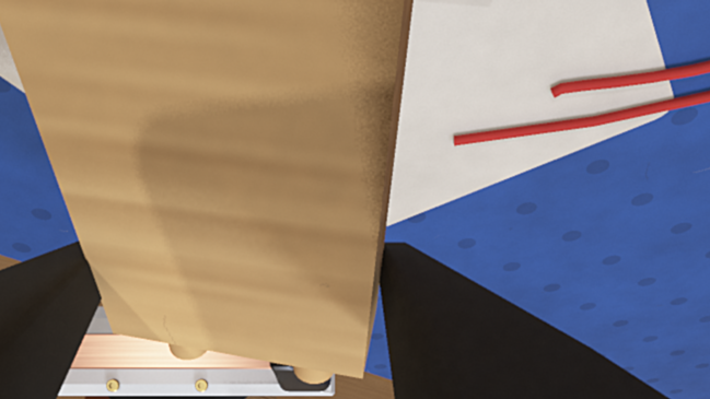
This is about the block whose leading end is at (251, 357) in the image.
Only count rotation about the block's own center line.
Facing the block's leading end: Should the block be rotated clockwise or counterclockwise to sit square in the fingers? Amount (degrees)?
12° clockwise
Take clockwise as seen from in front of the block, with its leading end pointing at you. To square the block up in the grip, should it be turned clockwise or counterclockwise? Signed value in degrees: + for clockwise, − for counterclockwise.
12
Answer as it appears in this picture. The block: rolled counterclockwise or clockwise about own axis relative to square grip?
Clockwise
